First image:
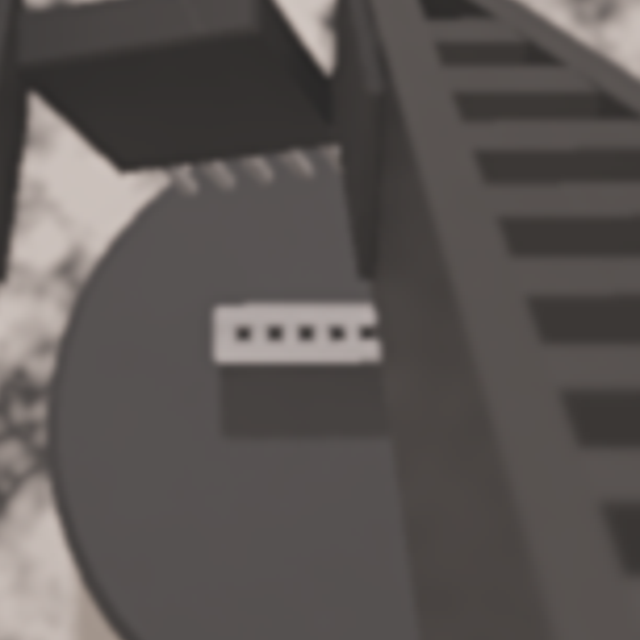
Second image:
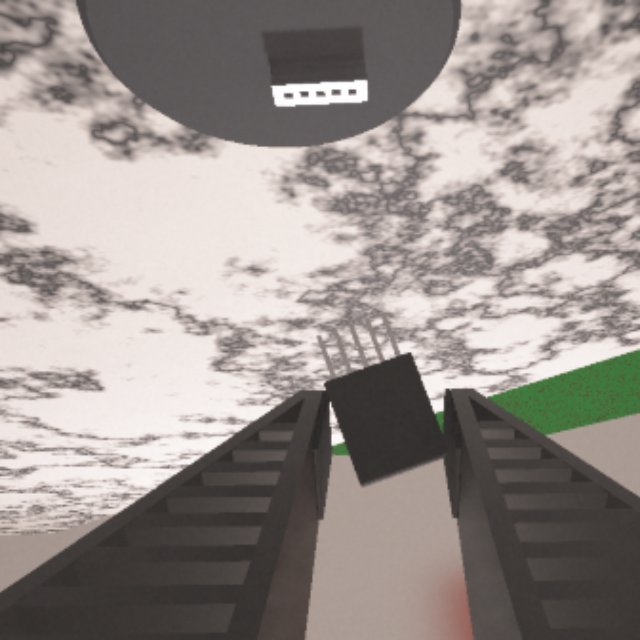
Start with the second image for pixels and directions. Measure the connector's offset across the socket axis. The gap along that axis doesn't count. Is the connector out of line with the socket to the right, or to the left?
right
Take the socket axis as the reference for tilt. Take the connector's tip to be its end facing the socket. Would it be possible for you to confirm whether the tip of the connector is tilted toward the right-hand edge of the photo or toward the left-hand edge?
It is tilted toward the left-hand edge.
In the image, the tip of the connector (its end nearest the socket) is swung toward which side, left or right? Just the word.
left
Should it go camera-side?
No.
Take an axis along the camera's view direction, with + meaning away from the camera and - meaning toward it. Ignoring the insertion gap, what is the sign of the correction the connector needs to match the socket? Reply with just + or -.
+
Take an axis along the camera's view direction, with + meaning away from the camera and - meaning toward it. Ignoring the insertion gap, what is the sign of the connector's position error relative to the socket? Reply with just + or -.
-
